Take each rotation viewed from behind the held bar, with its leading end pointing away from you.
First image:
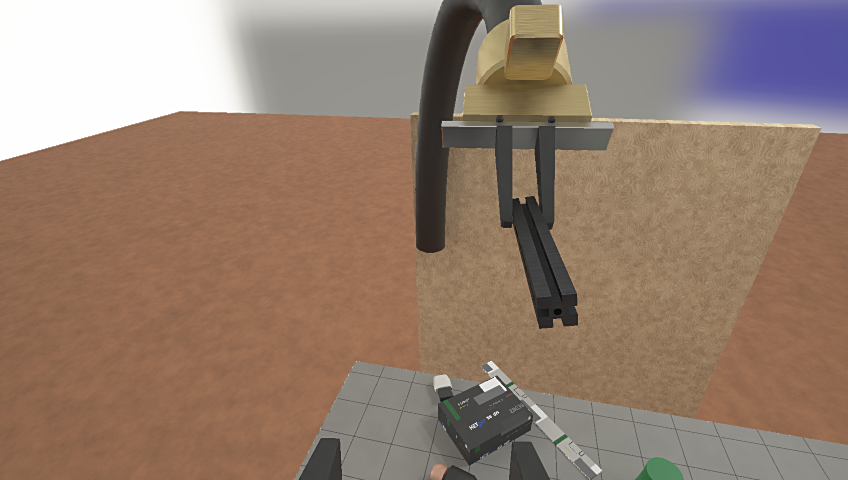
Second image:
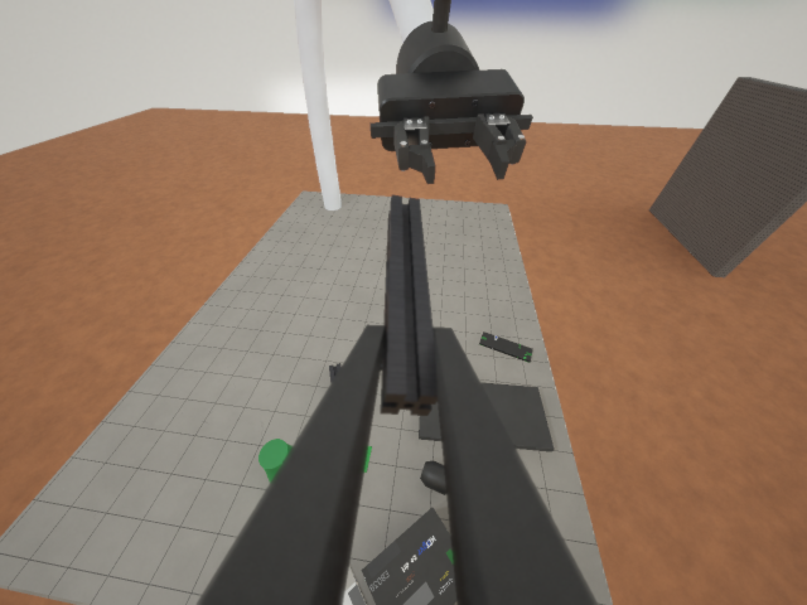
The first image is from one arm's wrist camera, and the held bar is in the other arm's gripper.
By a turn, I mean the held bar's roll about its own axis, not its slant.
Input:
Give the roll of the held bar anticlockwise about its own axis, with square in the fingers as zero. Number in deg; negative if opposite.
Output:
-10

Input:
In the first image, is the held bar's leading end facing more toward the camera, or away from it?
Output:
toward
